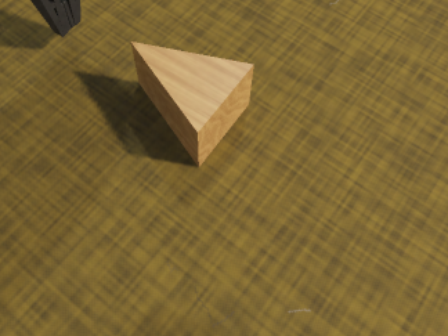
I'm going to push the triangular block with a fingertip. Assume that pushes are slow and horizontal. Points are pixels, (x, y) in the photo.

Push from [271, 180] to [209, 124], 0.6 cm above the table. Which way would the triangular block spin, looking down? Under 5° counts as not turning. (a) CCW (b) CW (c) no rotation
c
